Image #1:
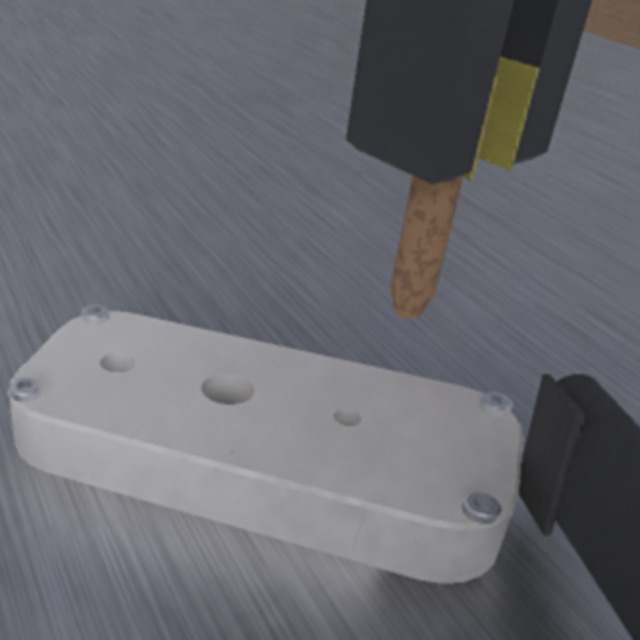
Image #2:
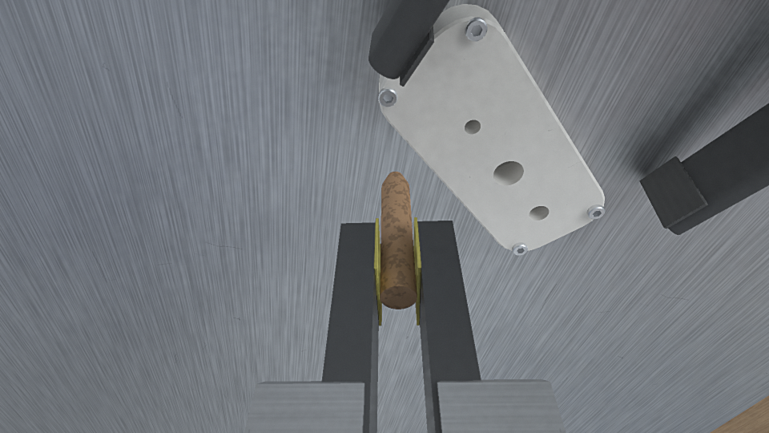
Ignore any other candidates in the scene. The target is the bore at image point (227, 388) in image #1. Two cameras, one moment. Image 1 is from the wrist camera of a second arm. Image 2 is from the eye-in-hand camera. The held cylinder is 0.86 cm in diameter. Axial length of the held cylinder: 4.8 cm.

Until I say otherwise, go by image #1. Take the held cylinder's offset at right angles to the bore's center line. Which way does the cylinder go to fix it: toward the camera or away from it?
Toward the camera, 22 mm.
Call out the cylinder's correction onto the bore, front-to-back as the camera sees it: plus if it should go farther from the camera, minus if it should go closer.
-22 mm
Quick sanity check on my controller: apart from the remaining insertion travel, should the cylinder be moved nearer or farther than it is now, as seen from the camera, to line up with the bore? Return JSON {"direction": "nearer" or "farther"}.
{"direction": "nearer"}
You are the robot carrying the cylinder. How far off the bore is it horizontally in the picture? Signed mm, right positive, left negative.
+32 mm
